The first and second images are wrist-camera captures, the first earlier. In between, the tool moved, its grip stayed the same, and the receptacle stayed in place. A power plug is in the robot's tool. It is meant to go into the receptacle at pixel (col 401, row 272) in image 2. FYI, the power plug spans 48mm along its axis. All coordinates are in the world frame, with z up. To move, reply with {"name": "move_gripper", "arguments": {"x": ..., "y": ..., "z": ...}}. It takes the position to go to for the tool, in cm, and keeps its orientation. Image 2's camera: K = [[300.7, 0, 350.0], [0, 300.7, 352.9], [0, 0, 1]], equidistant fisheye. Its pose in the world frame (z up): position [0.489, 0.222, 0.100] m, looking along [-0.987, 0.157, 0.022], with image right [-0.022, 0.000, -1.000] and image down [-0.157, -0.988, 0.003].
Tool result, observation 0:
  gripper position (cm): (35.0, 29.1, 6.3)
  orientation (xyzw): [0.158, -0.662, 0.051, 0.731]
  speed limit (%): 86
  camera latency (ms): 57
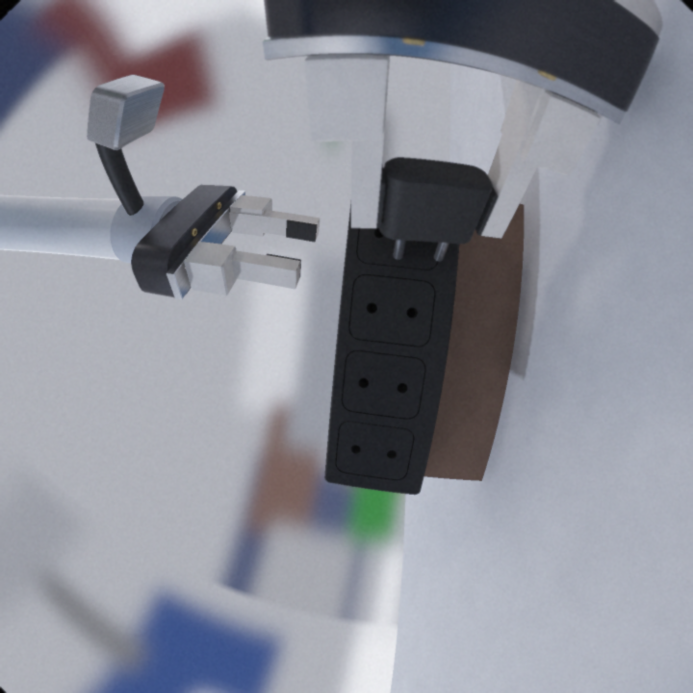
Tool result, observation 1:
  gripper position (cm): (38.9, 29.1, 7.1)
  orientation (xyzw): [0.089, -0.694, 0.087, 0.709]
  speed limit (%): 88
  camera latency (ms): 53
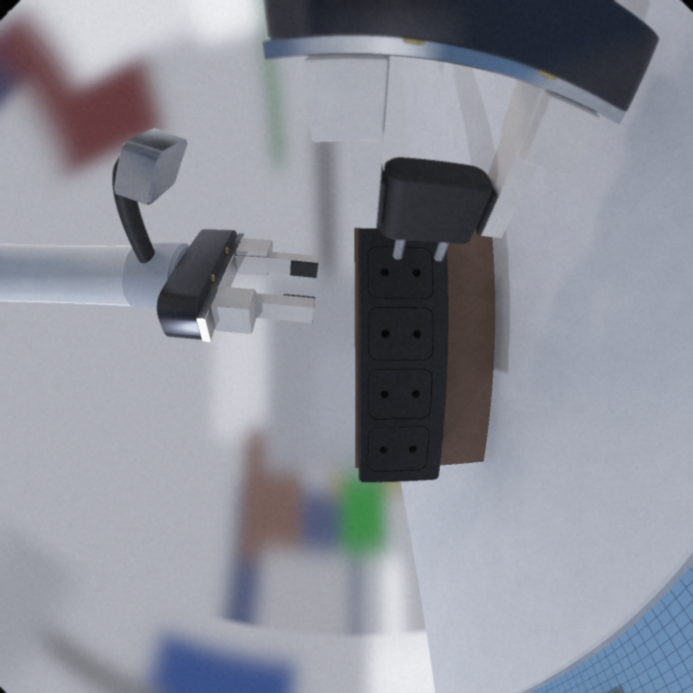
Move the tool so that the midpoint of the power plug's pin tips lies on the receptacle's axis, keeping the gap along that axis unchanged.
{"name": "move_gripper", "arguments": {"x": 38.9, "y": 29.1, "z": 7.3}}

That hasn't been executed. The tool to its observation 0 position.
{"name": "move_gripper", "arguments": {"x": 35.0, "y": 29.1, "z": 6.3}}
